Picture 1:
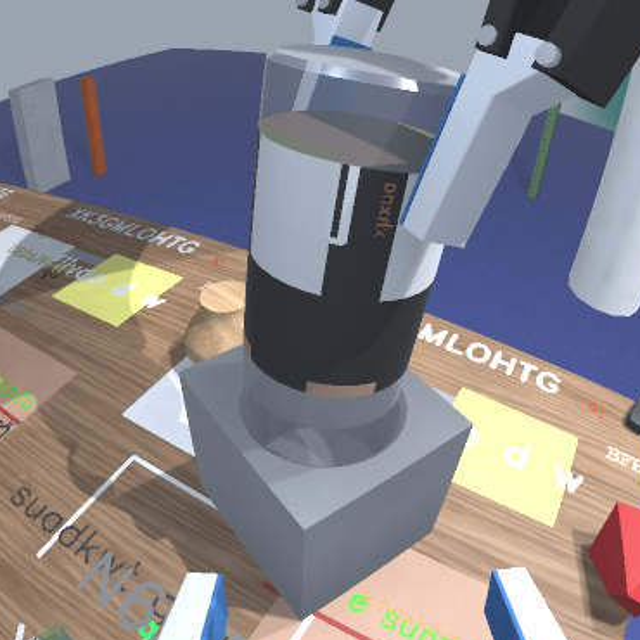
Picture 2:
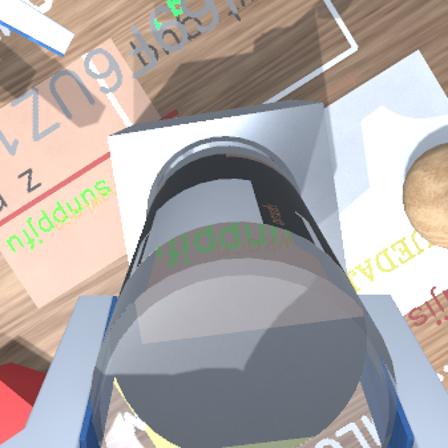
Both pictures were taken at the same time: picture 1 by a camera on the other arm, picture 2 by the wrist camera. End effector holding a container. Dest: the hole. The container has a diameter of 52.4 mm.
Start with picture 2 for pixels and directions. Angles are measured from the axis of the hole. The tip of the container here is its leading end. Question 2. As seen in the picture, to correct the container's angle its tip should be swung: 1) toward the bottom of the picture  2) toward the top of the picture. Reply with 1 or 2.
1
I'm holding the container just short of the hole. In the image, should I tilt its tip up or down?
Down
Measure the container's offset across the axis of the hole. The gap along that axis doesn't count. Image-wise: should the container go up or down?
Down
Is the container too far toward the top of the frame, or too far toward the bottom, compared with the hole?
Too far toward the top
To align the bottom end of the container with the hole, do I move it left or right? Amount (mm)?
0.0 mm
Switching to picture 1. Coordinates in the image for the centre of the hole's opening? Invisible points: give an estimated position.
[323, 400]
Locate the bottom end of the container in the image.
[321, 375]
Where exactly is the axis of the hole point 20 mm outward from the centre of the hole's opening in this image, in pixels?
[326, 356]
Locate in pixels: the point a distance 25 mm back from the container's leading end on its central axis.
[332, 313]
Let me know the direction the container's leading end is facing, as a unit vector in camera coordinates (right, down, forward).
[-0.14, 0.70, 0.70]
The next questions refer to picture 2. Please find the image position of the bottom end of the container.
[226, 218]
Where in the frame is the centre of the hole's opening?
[224, 214]
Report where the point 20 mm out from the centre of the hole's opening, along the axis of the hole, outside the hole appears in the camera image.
[227, 228]
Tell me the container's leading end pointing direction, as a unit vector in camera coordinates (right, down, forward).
[0.01, -0.16, 0.99]
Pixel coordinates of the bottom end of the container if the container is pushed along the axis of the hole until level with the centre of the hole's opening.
[224, 210]
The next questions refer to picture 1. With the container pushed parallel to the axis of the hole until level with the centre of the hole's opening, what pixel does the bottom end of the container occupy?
[319, 401]
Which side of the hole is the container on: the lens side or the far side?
the lens side
